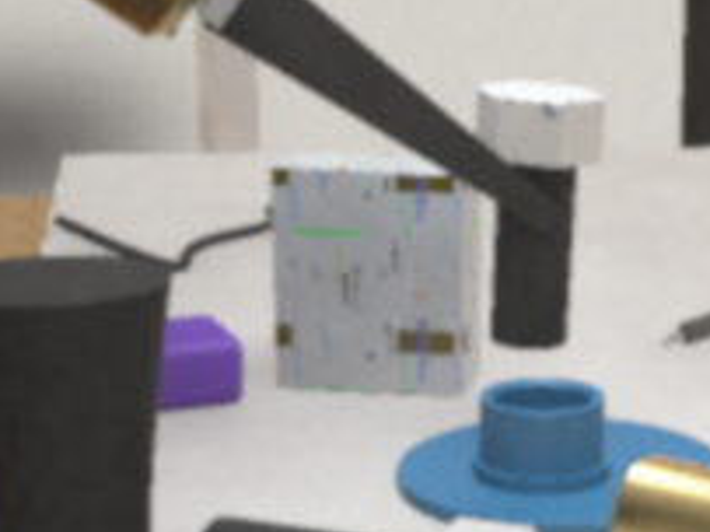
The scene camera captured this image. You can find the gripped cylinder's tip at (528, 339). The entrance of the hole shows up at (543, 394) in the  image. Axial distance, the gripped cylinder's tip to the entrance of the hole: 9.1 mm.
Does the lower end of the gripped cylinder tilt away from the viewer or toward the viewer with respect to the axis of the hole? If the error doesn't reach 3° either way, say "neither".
neither
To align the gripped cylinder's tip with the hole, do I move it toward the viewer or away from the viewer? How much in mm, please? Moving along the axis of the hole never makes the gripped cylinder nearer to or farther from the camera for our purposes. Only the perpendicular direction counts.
Hard to tell from this view: probably between 39 mm toward and 23 mm toward. I'd look again from closer, or from another side.
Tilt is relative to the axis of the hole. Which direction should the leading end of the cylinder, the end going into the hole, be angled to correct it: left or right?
right
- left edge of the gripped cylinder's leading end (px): (489, 337)
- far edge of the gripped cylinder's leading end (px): (528, 329)
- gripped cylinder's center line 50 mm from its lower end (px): (536, 183)
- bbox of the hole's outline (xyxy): [492, 380, 593, 409]
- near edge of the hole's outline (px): (543, 409)
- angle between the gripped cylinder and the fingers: 56.2°
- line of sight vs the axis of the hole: 73.4°
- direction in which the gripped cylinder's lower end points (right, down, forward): [-0.08, 0.96, 0.26]
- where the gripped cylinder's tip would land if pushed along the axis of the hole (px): (528, 367)
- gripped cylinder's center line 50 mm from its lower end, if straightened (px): (529, 182)
